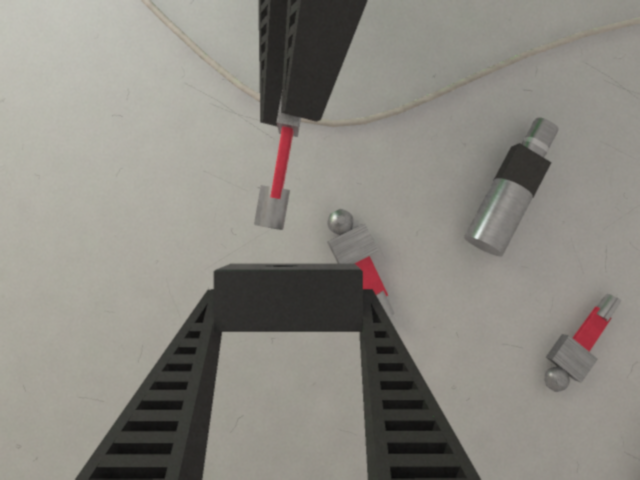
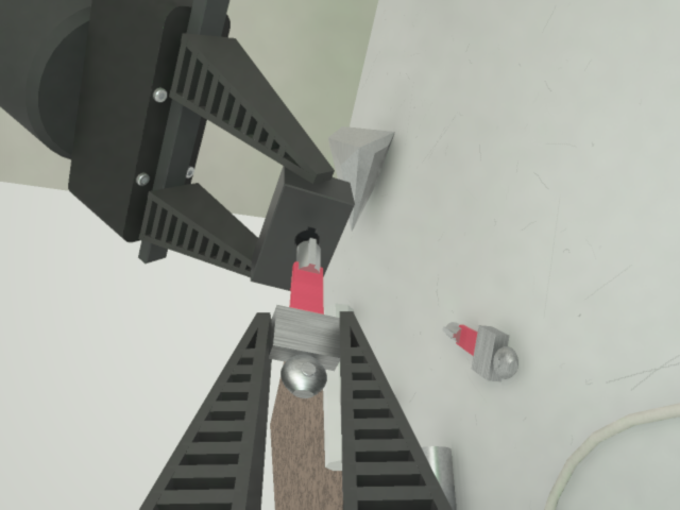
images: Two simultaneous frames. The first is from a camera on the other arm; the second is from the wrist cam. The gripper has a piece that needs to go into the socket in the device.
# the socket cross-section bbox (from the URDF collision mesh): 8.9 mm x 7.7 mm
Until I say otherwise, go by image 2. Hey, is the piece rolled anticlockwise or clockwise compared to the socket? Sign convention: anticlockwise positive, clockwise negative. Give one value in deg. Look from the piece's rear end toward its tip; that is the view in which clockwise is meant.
+2
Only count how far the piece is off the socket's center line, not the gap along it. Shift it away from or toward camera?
Away
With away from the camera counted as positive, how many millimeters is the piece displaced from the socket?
-3.8 mm
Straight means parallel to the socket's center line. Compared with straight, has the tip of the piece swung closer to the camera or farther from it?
closer
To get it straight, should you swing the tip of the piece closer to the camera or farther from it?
farther
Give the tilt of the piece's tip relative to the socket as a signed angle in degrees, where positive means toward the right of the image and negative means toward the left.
+4°
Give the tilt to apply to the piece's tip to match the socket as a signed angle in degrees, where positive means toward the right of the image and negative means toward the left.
-4°
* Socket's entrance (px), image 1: (284, 265)
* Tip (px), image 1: (270, 227)
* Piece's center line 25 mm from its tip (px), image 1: (286, 138)
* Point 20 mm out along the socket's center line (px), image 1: (284, 194)
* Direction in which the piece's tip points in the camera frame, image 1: [-0.18, 0.98, 0.03]
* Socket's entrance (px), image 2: (307, 241)
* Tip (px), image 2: (308, 249)
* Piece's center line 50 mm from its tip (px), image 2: (303, 390)
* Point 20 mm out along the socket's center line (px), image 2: (309, 277)
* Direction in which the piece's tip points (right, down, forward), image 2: [-0.02, -0.68, 0.74]
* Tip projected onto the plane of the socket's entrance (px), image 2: (307, 231)
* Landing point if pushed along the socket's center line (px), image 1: (270, 266)
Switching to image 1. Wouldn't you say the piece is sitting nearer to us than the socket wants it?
Yes
